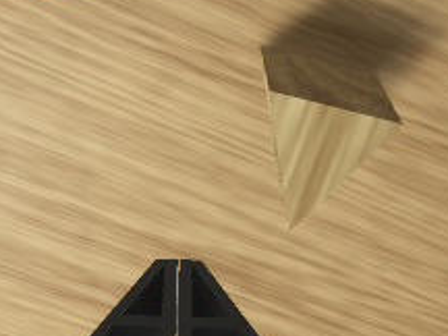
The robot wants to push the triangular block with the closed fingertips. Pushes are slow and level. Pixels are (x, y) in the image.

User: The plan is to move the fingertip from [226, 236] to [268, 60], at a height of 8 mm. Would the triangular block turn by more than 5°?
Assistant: Yes.
